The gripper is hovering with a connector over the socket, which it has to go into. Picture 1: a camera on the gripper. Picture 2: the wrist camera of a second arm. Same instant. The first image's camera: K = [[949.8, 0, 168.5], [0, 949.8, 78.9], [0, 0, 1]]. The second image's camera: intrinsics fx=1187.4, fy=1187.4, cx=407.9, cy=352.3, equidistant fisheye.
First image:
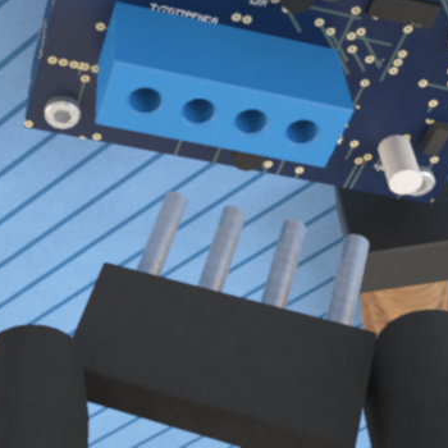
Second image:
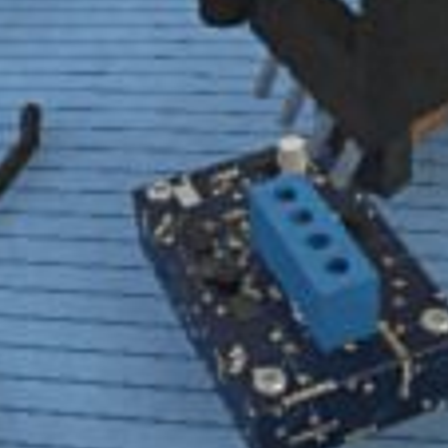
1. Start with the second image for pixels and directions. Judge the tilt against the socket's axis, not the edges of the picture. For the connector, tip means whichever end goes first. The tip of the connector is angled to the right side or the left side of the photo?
It is angled to the left side.
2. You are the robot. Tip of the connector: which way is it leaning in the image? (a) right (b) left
b
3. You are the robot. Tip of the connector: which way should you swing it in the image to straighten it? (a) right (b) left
a
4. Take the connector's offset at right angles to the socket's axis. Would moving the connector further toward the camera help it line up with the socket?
Yes
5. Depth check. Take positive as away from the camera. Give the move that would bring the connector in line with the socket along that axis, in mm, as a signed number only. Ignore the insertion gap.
-3.6
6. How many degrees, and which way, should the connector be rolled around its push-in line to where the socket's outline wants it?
17.0° clockwise.
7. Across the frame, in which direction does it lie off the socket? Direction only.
left
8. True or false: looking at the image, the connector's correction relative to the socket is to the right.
True
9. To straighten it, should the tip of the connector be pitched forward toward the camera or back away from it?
The tip should be pitched forward toward the camera.
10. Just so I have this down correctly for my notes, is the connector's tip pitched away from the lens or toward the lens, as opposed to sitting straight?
Away
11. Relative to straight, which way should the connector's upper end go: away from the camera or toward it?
Its upper end should go away from the camera.
